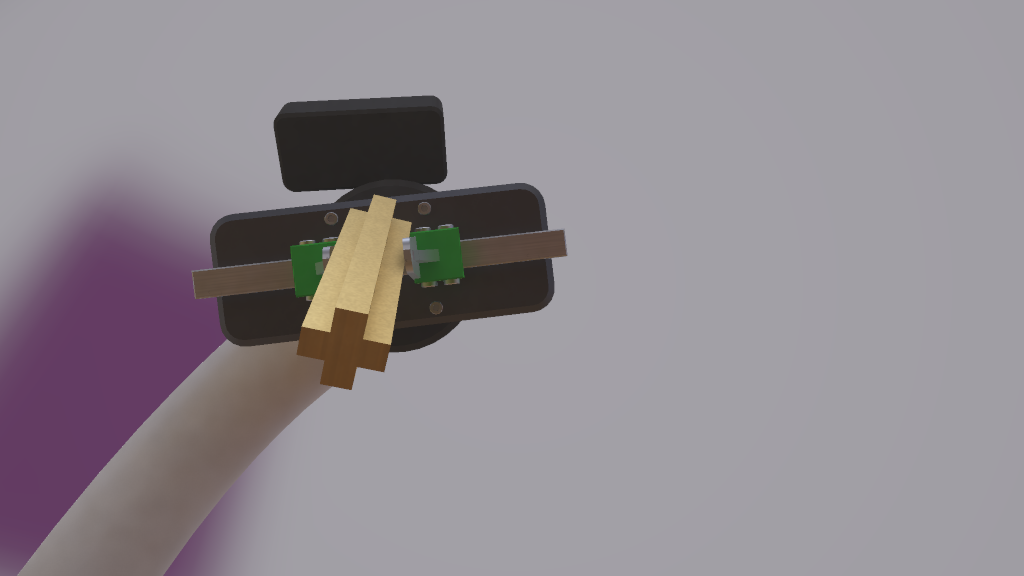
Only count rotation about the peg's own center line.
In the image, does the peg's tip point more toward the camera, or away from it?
Toward
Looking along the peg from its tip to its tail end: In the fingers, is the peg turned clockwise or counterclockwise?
Clockwise
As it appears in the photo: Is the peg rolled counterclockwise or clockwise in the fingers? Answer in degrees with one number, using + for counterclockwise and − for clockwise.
-20
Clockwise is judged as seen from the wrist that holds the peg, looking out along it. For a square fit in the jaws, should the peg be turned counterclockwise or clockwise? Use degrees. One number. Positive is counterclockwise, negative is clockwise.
-20
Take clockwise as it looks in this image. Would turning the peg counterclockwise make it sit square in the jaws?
Yes
